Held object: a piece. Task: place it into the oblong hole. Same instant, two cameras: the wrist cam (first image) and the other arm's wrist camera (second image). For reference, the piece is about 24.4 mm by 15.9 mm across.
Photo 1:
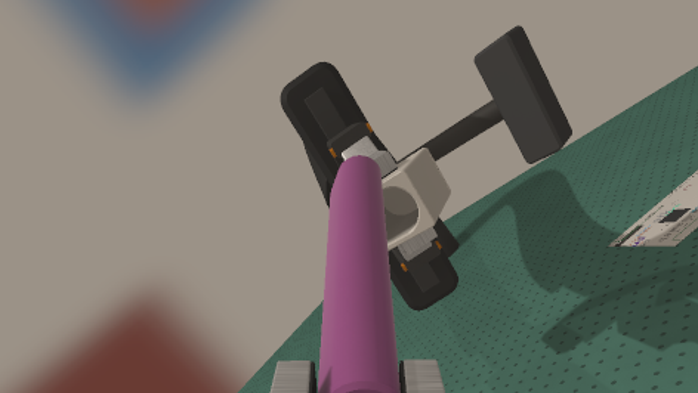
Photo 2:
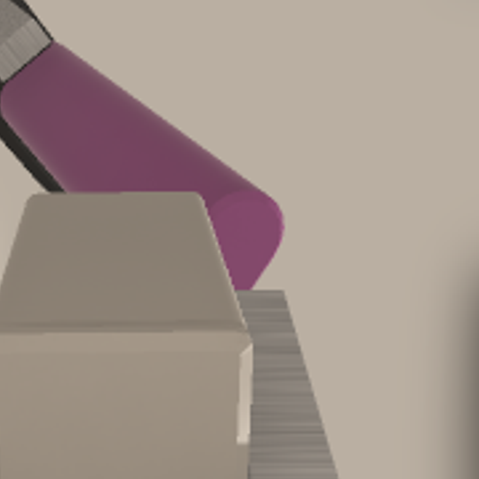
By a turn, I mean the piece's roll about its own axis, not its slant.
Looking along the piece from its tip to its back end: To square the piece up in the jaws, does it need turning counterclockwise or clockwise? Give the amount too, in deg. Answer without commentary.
Clockwise, 20°
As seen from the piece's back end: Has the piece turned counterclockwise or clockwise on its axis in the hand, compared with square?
Clockwise
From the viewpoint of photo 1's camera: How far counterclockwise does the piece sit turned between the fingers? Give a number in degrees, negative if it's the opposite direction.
-20
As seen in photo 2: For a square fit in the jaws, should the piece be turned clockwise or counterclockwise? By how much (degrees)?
Clockwise, 20°
